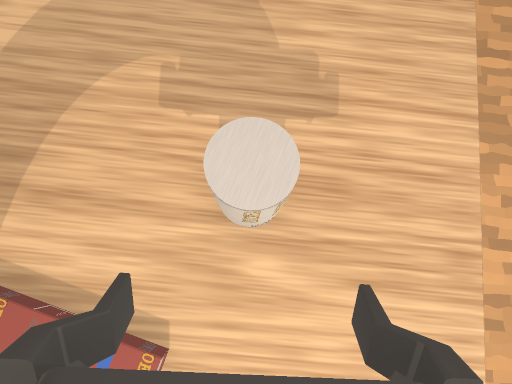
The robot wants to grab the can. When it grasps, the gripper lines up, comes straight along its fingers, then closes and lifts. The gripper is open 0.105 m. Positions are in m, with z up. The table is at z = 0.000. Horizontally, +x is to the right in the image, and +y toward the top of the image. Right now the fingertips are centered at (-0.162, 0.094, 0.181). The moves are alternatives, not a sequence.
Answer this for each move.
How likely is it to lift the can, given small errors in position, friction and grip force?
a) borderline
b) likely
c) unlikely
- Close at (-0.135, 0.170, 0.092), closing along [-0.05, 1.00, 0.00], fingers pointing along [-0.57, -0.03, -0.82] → a
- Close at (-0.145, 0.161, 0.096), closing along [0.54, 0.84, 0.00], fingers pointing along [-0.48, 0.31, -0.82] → b
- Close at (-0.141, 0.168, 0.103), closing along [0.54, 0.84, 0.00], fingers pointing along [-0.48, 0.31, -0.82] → b
